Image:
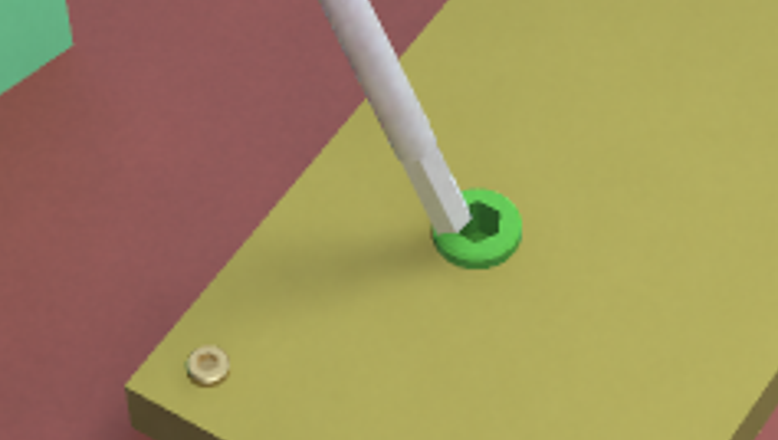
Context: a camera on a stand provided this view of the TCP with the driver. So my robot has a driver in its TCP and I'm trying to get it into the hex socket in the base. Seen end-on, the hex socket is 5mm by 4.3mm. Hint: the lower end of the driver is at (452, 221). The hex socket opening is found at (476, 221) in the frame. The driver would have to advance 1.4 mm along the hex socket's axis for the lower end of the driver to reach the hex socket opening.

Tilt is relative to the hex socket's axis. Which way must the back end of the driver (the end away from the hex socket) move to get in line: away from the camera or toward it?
Toward it
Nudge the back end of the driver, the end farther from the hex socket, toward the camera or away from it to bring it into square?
Toward the camera
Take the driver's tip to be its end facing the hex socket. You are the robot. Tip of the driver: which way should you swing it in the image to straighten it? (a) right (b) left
b
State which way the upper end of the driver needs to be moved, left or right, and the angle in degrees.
Right, 18.7 degrees
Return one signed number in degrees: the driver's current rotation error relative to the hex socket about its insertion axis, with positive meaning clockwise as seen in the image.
-17.1
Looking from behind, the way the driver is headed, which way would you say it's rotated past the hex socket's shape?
Counterclockwise.
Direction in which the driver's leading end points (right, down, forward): [0.31, 0.72, 0.62]
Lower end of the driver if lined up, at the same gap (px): (476, 213)
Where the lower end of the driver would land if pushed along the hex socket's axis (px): (453, 230)
